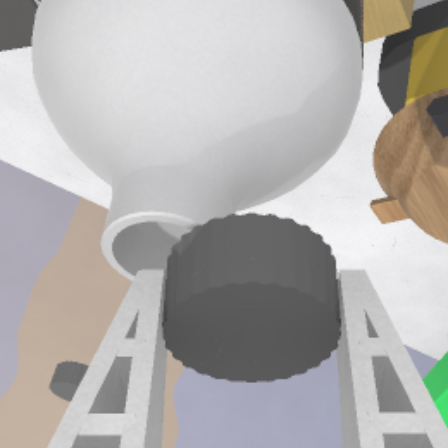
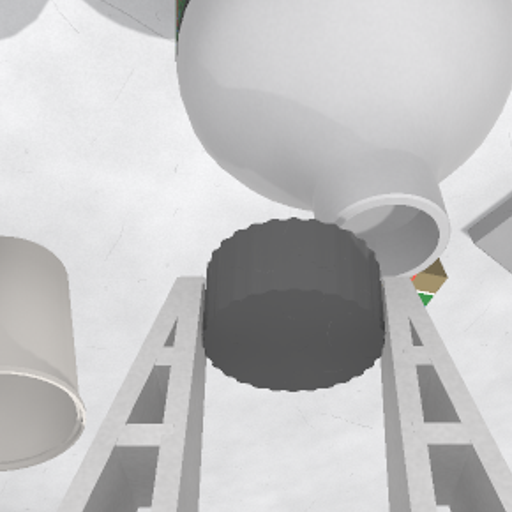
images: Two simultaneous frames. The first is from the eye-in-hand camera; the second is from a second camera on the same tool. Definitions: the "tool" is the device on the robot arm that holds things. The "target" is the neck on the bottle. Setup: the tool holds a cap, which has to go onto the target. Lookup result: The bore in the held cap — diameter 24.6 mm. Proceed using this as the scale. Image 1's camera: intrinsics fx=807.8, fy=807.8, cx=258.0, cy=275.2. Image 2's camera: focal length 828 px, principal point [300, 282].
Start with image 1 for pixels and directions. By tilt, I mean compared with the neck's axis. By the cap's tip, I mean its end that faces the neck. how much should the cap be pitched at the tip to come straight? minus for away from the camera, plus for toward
+2°
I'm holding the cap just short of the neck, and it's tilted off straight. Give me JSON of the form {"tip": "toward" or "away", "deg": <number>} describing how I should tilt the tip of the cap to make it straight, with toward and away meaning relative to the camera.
{"tip": "toward", "deg": 2}
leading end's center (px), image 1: [251, 269]
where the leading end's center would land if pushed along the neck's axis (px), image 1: [253, 252]
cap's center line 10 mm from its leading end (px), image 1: [251, 317]
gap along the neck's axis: 3.8 mm
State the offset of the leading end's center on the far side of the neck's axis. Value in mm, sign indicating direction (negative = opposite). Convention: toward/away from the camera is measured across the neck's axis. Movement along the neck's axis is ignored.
-4.6
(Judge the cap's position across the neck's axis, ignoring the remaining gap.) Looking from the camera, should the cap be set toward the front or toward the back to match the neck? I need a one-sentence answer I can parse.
It should be set toward the back.
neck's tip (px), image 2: [385, 243]
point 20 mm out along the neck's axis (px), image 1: [145, 350]
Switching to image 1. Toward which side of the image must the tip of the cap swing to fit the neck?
Right
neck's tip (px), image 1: [163, 255]
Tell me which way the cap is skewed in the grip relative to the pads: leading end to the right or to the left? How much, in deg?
0 degrees
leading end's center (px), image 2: [293, 276]
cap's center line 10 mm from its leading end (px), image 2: [293, 324]
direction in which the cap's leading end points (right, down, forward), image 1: [-0.01, -0.79, 0.62]
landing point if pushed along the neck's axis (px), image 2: [291, 259]
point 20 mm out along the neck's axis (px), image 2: [406, 338]
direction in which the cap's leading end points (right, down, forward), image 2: [-0.01, -0.79, 0.62]
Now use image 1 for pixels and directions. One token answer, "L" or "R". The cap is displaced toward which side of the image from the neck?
R
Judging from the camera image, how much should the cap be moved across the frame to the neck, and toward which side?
15.6 mm toward the left
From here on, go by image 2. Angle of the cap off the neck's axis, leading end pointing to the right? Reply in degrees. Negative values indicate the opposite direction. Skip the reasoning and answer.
5
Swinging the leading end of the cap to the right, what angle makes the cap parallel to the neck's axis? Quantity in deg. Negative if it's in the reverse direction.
-5
